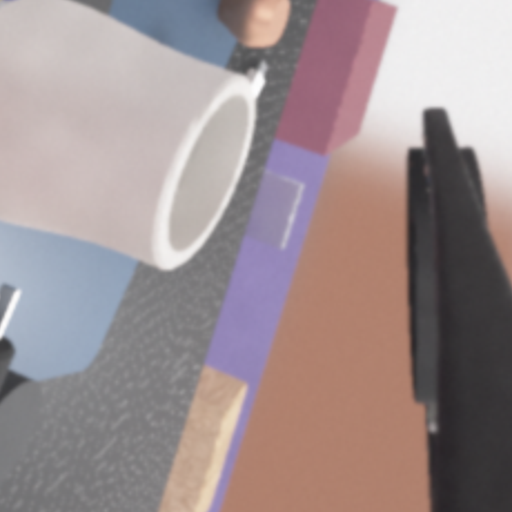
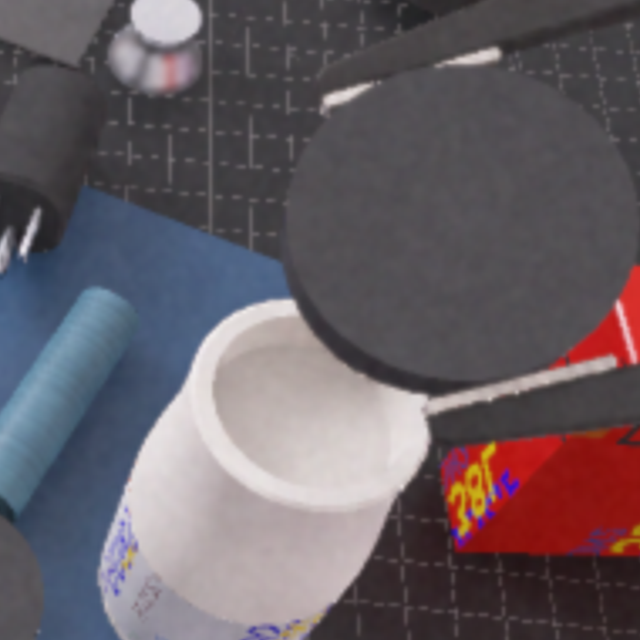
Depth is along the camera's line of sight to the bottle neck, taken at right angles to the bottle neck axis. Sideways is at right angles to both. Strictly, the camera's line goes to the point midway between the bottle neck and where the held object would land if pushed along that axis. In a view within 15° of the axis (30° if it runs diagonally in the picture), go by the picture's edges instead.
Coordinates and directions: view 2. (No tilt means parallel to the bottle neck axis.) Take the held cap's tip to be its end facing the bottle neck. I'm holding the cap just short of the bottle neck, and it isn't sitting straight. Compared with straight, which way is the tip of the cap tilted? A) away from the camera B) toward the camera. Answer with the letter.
A

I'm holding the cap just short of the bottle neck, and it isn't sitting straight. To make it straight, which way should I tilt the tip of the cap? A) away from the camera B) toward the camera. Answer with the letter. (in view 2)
B

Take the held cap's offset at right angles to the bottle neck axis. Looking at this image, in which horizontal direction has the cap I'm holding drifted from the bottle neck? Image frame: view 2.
To the right.

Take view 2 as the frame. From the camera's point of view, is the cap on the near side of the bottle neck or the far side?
The far side.

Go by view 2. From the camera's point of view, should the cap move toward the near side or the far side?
Toward the near side.
